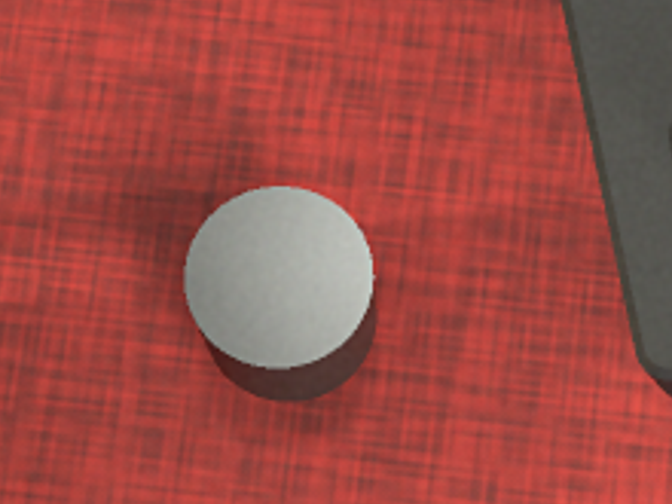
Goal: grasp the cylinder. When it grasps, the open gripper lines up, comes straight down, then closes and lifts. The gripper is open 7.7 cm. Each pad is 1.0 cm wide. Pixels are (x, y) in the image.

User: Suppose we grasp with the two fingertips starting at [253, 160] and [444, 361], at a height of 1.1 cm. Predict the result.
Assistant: It slips out as the fingers close.
